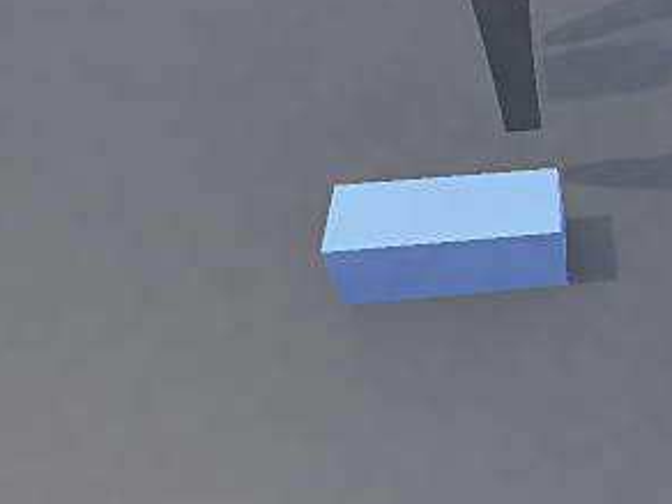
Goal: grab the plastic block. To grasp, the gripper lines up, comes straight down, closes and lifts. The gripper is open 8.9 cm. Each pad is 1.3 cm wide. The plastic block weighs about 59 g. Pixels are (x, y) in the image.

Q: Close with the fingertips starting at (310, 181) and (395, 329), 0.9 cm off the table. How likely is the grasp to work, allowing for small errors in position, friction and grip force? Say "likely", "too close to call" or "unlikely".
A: too close to call
